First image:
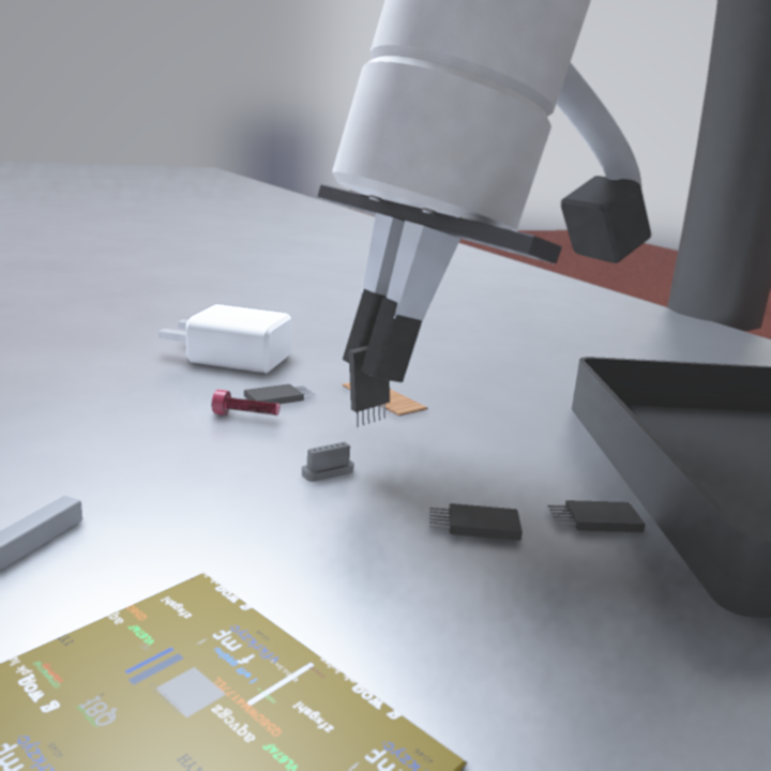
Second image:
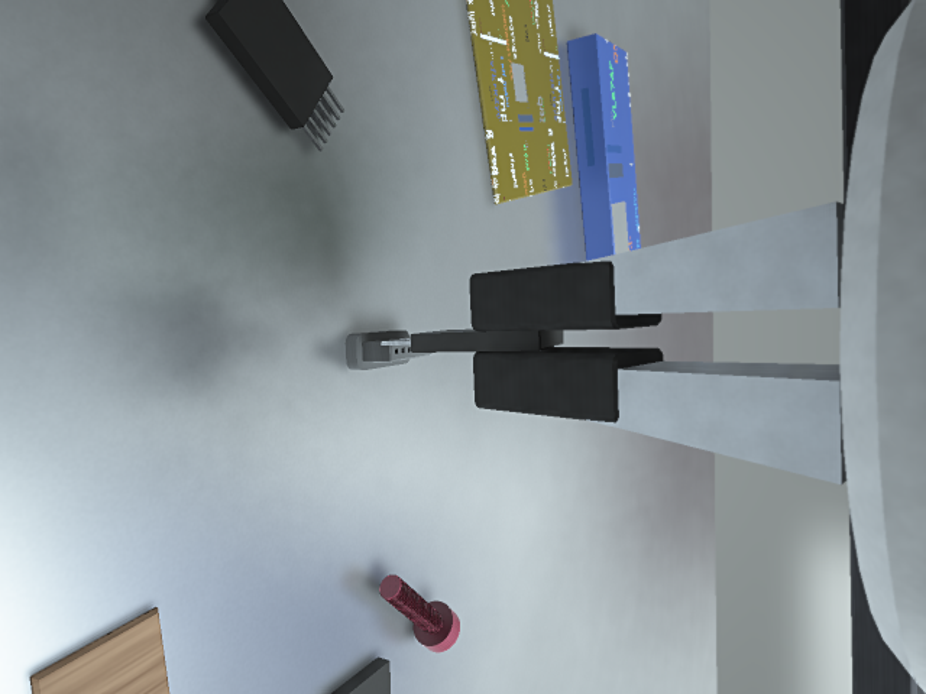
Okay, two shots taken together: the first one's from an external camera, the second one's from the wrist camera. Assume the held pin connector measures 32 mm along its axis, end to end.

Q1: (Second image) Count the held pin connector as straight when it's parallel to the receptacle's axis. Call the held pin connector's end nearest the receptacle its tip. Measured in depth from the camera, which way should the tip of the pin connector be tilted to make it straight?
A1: Away from the camera
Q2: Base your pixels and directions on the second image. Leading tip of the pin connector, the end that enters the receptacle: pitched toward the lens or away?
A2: Toward the lens
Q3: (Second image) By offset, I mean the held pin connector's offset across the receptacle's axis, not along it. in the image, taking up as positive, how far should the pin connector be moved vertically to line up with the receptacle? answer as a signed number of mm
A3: -2 mm
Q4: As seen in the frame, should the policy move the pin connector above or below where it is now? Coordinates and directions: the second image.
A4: Below
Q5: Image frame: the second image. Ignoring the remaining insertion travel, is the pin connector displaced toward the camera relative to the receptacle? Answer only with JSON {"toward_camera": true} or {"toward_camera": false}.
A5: {"toward_camera": true}
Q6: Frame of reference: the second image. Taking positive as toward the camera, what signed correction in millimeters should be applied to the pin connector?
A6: -17 mm
